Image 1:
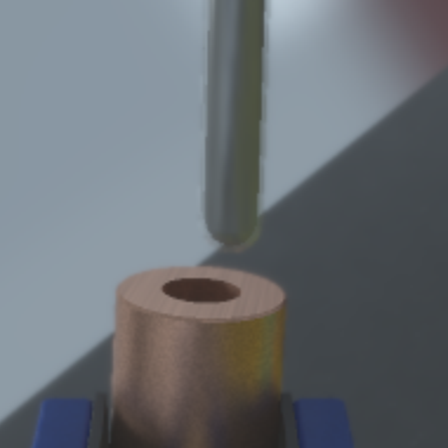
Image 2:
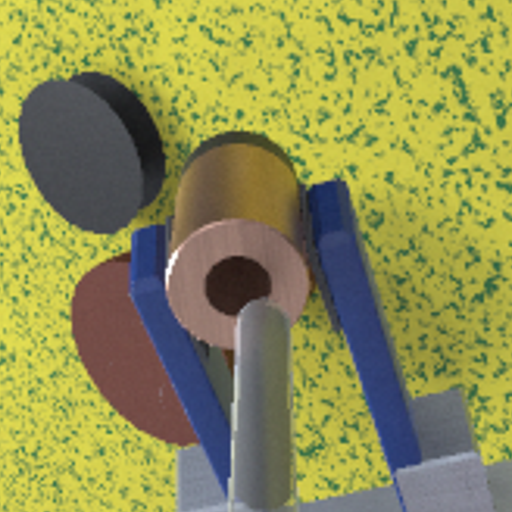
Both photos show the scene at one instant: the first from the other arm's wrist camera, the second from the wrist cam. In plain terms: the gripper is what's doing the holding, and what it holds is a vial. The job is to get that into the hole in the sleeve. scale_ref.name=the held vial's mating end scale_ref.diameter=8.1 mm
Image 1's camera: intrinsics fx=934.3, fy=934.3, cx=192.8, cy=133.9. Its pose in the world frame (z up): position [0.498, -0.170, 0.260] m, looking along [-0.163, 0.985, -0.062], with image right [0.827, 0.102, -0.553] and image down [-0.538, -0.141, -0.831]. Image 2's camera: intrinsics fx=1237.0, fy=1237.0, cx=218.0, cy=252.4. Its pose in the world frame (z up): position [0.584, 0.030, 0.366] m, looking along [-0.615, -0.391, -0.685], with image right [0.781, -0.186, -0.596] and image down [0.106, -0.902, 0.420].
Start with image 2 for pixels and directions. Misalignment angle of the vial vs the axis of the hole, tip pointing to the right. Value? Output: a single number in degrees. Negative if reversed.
1
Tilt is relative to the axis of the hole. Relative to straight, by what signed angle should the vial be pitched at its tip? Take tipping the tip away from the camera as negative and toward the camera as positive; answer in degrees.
-2°
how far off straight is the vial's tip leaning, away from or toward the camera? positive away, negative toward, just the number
-2°
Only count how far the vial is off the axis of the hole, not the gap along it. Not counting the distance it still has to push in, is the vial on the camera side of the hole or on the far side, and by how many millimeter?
On the far side, 1.6 mm.
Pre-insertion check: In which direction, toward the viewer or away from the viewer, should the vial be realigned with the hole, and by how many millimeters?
Toward the viewer, 1.6 mm
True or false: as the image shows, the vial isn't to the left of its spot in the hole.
True
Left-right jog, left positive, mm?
3.9 mm
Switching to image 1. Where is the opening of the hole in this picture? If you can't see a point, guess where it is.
x=201, y=289
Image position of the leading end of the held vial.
x=230, y=250
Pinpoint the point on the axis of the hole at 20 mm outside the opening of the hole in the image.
x=208, y=140
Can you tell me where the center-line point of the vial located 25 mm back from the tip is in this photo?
x=235, y=56
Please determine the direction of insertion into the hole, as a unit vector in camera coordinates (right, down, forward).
[-0.04, 0.99, 0.15]
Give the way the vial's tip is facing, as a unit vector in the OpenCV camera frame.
[-0.02, 0.98, 0.17]
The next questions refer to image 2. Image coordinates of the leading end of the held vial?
x=263, y=313
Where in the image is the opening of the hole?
x=237, y=286
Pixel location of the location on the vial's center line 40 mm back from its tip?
x=263, y=467
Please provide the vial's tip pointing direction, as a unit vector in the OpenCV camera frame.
[0.03, -0.43, 0.90]
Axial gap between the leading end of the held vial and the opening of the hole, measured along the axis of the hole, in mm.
6.2 mm
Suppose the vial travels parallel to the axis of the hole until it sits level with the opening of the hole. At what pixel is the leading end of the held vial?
x=263, y=295
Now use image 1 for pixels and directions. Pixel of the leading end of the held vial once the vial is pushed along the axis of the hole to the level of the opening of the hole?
x=227, y=297
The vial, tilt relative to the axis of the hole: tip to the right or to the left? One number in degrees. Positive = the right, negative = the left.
1
